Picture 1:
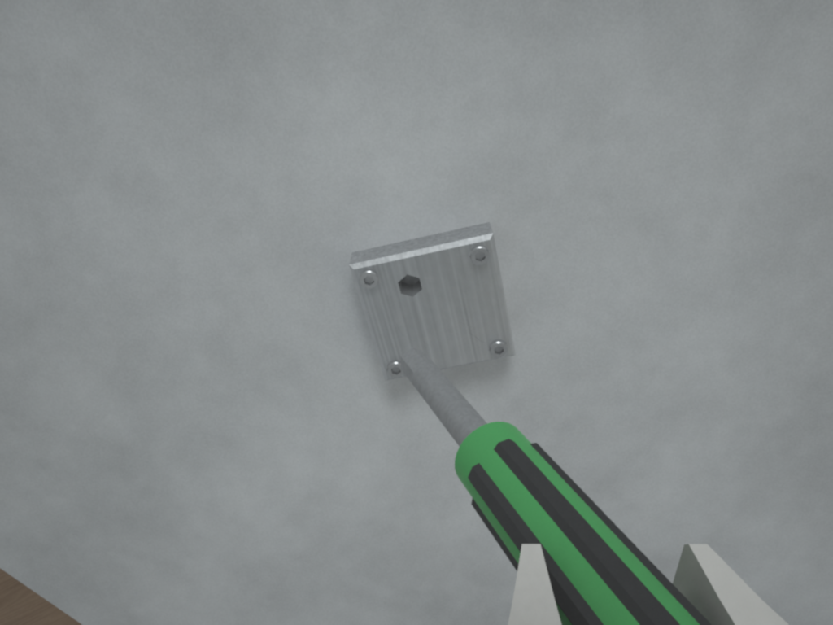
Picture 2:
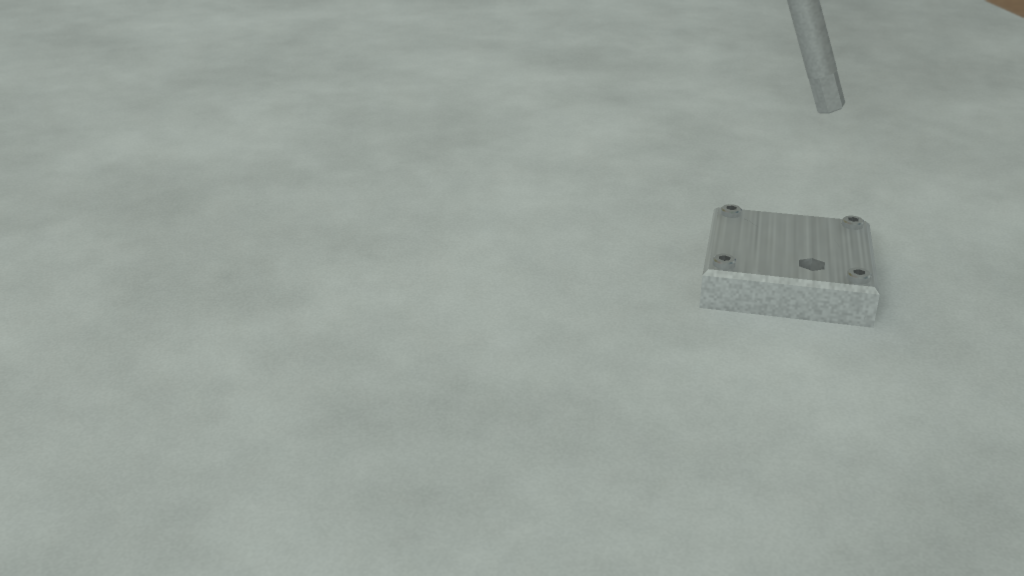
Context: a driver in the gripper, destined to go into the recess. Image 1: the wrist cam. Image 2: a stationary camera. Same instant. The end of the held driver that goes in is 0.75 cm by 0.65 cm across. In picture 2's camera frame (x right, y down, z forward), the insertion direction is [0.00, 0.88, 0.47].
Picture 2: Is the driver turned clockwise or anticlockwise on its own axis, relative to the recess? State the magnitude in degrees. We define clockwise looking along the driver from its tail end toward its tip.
13° clockwise

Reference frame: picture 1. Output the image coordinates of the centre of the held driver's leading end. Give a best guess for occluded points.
(412, 359)

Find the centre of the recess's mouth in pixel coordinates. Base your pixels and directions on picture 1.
(410, 285)

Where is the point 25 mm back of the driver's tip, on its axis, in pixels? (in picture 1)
(451, 407)

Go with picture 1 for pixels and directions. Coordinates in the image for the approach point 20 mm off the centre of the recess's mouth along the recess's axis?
(409, 314)

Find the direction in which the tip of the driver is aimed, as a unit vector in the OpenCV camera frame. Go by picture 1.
[-0.36, -0.36, 0.86]

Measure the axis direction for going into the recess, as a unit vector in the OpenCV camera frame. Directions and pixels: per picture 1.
[0.00, -0.47, 0.88]

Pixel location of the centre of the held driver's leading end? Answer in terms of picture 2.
(831, 108)

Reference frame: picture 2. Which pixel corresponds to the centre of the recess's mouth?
(812, 264)

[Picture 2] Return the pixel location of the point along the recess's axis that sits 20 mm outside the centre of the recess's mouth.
(822, 199)

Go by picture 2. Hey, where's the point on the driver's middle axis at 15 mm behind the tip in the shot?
(817, 55)

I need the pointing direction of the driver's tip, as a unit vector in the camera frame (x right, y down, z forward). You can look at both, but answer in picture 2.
[0.35, 0.86, 0.36]

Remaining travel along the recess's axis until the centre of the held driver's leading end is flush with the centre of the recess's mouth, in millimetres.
45.8 mm

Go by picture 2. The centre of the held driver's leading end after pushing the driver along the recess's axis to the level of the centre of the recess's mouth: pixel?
(808, 264)

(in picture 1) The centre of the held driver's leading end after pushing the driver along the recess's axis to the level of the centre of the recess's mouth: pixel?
(413, 284)

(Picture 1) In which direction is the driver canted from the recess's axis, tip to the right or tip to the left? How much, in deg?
21° left

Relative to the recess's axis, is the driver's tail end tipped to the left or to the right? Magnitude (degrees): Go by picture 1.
21° right

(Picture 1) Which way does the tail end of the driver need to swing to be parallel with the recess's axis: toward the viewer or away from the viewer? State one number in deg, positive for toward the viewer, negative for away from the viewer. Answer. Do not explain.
-5

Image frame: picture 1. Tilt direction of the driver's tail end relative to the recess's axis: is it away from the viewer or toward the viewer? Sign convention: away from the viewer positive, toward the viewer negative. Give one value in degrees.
-5
